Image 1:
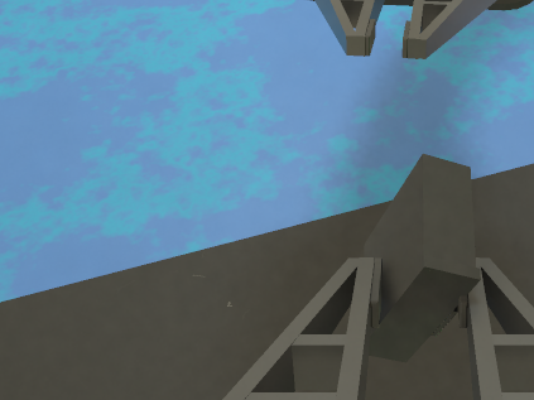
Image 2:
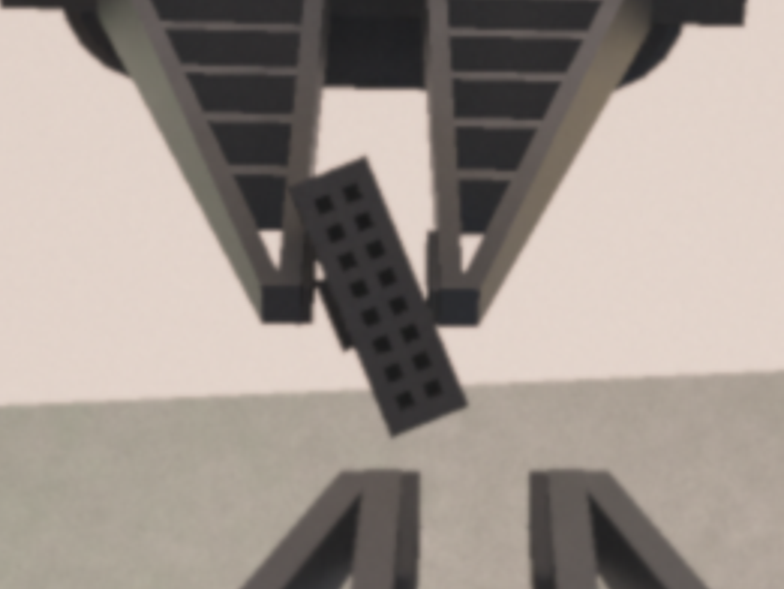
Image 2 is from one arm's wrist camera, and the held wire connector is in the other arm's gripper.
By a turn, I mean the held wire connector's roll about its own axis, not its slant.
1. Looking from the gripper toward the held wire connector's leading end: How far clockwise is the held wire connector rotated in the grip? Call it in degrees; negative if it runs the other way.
23
